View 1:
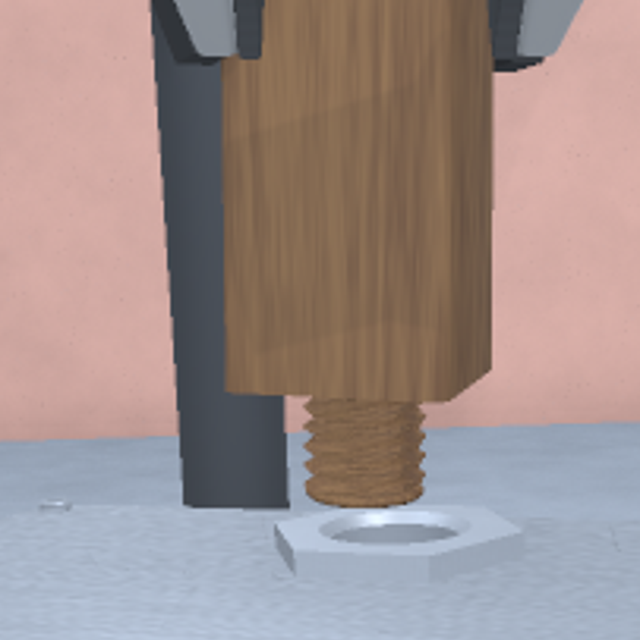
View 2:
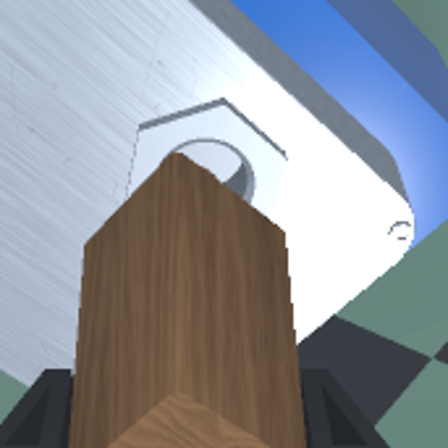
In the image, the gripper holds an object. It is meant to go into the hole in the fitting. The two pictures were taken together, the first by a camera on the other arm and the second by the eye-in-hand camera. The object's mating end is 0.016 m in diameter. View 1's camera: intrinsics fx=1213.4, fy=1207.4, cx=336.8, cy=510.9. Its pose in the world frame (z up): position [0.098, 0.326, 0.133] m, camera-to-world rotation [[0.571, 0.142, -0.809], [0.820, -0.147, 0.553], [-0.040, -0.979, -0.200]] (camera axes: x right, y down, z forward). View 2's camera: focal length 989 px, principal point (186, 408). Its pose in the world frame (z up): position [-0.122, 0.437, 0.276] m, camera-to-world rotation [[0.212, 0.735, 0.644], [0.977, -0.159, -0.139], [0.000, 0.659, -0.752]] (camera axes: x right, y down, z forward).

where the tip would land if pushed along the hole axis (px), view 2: (184, 184)
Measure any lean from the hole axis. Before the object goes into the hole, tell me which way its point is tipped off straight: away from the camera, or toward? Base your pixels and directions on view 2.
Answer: Toward
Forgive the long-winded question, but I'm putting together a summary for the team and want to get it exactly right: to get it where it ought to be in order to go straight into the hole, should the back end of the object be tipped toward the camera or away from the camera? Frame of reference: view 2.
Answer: Toward
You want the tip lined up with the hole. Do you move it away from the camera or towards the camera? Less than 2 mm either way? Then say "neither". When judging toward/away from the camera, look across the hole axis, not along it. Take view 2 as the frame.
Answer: neither
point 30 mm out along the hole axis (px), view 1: (387, 297)
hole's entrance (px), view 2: (204, 185)
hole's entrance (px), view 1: (395, 526)
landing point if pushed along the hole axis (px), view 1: (366, 530)
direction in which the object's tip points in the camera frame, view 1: [0.01, 0.96, 0.26]
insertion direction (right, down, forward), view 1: [0.04, 0.98, 0.20]
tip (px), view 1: (364, 494)
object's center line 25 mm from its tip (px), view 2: (185, 275)
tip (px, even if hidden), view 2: (184, 196)
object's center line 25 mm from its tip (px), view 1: (364, 301)
